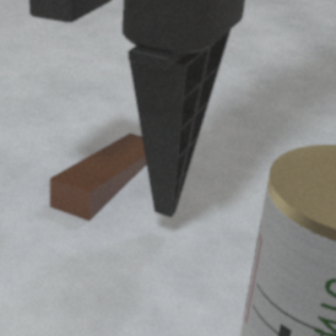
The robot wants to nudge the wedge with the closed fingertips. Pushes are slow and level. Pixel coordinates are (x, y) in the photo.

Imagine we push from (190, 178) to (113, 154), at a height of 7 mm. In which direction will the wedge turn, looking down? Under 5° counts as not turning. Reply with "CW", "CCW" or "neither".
CCW
